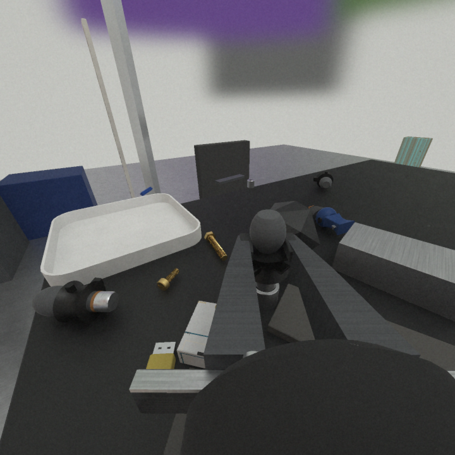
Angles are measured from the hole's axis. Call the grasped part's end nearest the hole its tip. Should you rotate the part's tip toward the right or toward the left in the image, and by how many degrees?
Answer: Toward the left, 2°
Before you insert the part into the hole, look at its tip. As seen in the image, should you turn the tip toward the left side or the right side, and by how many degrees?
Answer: The left side, 2 degrees
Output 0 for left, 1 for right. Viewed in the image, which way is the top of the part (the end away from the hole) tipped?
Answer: 0
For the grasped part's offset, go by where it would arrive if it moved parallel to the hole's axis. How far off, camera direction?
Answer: 12.3 mm too close to the camera.
